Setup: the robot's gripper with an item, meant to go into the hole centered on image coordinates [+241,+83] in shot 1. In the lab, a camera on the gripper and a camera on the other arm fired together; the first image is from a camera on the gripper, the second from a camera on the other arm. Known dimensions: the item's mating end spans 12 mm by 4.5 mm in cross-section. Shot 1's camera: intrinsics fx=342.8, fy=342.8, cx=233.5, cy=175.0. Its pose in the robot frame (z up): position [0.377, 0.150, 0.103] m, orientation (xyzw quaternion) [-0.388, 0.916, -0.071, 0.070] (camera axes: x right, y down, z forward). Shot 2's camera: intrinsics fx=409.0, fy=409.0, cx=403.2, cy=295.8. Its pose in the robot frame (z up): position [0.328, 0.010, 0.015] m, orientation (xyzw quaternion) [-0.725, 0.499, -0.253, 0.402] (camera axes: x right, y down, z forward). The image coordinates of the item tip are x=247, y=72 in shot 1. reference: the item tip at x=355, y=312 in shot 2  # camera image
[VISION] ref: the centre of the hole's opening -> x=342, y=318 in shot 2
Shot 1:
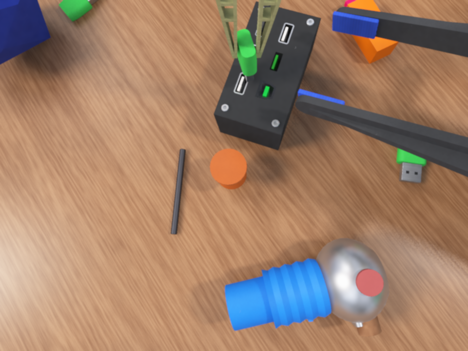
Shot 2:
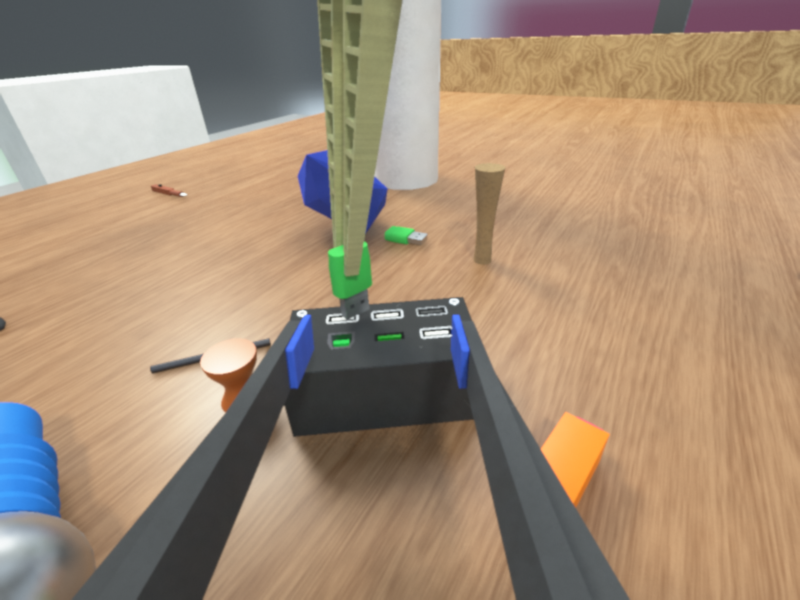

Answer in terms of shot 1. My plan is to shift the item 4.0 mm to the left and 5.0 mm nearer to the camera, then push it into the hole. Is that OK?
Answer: No. Twist the item 35 deg clockwise, as seen from its upper end. Then make that move, and push it straight in.
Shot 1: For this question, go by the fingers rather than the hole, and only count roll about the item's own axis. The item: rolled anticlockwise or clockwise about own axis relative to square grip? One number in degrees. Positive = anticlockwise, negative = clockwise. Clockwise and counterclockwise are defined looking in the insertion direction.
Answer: 15
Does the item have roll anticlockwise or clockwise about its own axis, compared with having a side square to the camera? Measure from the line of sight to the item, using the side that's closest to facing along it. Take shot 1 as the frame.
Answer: Anticlockwise
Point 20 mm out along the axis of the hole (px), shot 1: x=240, y=67
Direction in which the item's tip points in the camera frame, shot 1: [0.07, 0.19, 0.98]
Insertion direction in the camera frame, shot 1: [0.07, 0.19, 0.98]
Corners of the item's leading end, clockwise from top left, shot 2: x=341, y=316, x=364, y=305, x=370, y=309, x=347, y=320
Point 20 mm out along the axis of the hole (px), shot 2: x=336, y=279
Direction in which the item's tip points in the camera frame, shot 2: [0.03, 0.83, 0.55]
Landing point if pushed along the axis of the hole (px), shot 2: x=356, y=319
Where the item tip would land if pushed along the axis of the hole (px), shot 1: x=247, y=75
